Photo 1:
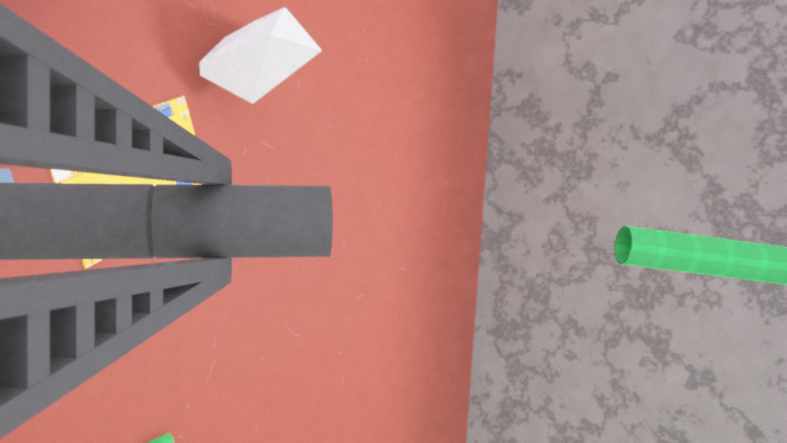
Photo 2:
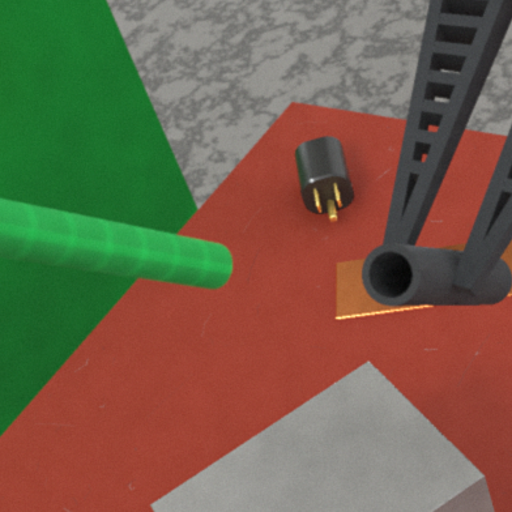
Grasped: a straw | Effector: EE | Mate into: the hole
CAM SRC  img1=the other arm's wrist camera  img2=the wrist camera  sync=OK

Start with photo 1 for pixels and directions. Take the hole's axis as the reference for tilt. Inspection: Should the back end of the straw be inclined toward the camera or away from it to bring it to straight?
The back end should be inclined 3° away from the camera.
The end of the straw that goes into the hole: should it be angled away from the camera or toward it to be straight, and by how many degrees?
Toward the camera, 3°
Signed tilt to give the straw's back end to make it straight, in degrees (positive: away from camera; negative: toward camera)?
+3°
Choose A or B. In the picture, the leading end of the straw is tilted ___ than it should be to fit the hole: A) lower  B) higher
B
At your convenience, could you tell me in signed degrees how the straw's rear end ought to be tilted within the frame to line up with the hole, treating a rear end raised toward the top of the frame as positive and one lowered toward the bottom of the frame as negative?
+7°
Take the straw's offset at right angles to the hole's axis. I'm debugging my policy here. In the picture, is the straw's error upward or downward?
Downward
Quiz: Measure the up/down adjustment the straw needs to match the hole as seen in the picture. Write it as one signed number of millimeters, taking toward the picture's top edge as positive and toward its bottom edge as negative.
+4.9 mm
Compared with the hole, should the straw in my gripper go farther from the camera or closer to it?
It should go closer to the camera.
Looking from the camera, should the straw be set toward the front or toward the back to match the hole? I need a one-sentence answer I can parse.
It should be set toward the front.
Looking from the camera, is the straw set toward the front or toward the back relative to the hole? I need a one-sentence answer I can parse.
It is set toward the back.
